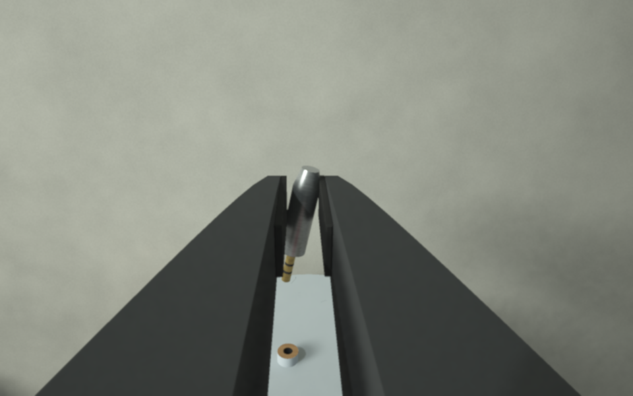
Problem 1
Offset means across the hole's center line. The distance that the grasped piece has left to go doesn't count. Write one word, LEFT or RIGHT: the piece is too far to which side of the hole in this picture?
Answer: LEFT

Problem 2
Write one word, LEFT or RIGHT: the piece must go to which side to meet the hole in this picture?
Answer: RIGHT

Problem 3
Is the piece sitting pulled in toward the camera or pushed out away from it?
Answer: Pushed out away from the camera, 1 mm.

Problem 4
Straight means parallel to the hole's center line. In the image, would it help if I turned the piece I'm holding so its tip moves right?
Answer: Yes

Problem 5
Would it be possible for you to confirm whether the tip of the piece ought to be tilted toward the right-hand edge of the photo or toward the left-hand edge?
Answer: It ought to be tilted toward the right-hand edge.

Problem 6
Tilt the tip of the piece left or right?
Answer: Right
